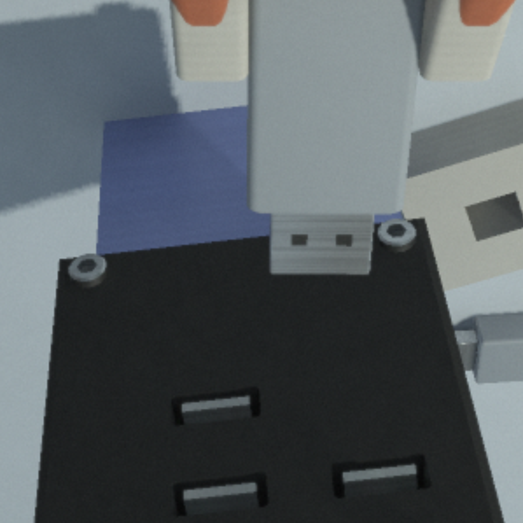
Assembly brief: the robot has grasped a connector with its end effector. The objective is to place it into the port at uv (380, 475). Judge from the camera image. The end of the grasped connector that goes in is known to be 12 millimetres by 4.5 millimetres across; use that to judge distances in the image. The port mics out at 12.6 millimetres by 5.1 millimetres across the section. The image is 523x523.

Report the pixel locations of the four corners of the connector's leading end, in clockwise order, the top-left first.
(269, 248), (366, 249), (369, 275), (269, 275)
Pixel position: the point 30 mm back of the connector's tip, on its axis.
(330, 58)
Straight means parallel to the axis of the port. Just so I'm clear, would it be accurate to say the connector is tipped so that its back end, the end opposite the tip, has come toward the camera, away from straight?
No
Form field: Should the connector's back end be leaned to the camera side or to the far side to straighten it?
The back end should be leaned 3° to the camera side.
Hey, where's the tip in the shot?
(318, 262)
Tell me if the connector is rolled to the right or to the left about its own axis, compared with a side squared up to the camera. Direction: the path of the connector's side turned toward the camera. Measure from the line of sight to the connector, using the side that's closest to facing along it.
right
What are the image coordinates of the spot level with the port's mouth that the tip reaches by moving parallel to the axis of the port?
(332, 419)
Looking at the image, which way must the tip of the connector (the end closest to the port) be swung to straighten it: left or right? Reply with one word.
right
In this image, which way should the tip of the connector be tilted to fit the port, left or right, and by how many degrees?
Right, 6 degrees
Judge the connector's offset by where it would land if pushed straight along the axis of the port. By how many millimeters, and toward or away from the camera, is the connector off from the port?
8.9 mm away from the camera.
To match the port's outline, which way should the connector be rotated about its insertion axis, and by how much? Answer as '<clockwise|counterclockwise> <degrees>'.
counterclockwise 3
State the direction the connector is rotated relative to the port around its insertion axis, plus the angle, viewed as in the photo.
clockwise, 3°
